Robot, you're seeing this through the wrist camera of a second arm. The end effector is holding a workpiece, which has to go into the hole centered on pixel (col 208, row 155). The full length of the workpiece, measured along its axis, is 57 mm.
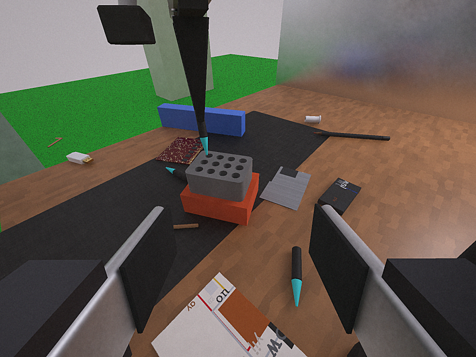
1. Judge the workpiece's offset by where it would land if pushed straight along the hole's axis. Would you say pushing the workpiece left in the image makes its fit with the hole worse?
Yes
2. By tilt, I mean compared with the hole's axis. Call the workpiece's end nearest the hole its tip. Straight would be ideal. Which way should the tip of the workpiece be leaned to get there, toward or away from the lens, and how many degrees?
Away from the lens, 24.6°
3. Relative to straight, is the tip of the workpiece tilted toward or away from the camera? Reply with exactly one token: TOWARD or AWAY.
TOWARD
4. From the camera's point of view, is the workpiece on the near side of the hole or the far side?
The near side.
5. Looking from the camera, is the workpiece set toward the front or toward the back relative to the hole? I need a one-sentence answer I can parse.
It is set toward the front.
